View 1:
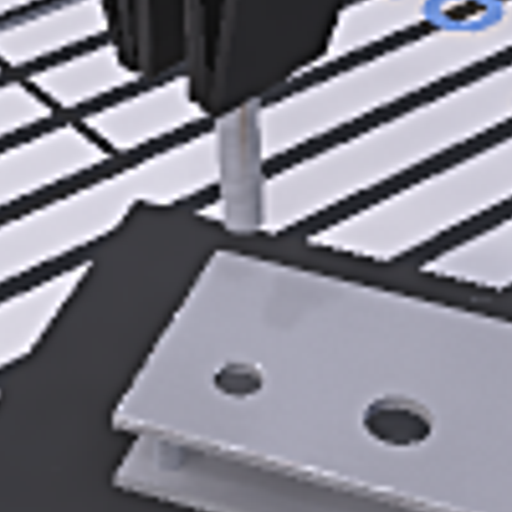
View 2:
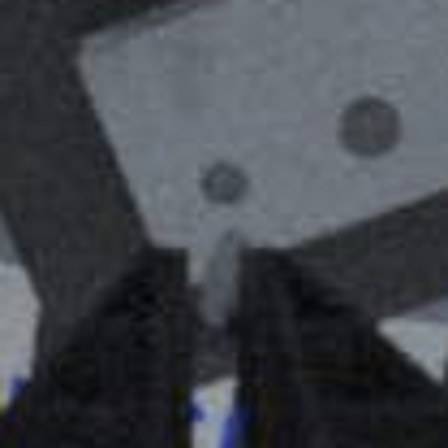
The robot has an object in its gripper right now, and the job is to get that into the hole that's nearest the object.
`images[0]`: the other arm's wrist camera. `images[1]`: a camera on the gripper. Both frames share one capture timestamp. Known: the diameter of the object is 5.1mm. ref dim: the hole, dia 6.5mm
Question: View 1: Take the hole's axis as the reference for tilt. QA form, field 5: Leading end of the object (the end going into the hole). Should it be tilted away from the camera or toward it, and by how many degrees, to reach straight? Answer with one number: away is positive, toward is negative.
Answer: 7°
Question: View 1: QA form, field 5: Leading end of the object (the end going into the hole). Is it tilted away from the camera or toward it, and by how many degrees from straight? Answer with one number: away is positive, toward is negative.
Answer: -7°
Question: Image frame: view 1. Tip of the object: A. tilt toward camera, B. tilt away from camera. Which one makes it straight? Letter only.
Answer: B
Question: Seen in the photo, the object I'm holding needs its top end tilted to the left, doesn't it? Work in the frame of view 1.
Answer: No
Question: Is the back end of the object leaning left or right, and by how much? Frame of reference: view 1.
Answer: Left, 4°
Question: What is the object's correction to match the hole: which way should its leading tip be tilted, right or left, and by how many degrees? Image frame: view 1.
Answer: Left, 4 degrees
